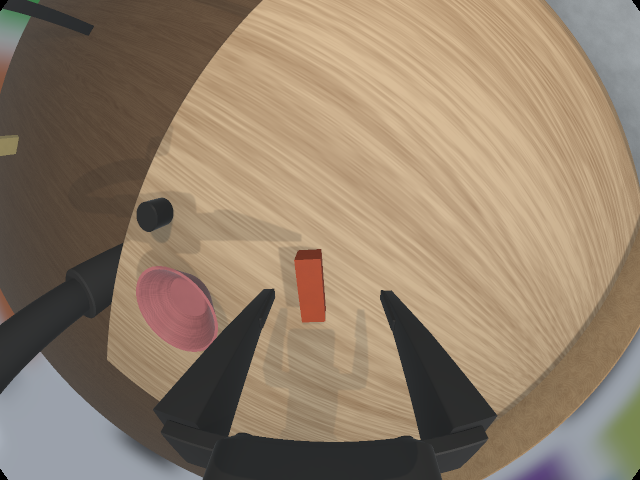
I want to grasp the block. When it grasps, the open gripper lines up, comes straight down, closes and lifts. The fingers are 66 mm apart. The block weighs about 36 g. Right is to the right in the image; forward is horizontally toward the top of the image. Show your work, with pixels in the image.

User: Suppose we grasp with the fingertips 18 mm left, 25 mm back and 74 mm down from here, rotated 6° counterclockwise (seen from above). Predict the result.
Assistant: Open fingertips: (274, 280) and (343, 275)
Their height above the table: 15 mm
Way in: clear.
The fingers overlap it by 11 mm from their tips.
Width at the pads: 22 mm
Once gripped, the pads press on it head-on.
Weight: about 36 g
Center of mass: (311, 286), 10 mm horizontally from the middle of where it's gripped
The pads can hold that.
Answer: It's held firmly, and lifts cleanly.
